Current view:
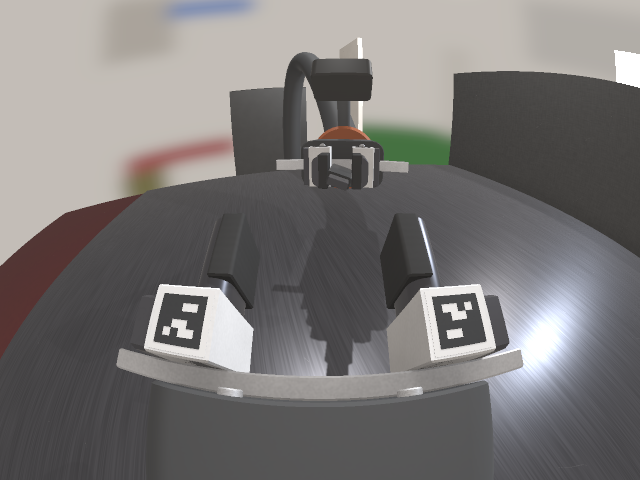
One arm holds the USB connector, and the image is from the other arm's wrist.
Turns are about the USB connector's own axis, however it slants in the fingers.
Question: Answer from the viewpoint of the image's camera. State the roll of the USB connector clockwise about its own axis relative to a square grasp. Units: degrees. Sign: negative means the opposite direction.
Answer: 19
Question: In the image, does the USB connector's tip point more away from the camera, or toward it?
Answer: Toward
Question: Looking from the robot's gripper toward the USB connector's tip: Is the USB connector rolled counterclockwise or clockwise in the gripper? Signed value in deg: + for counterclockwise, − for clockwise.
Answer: 19
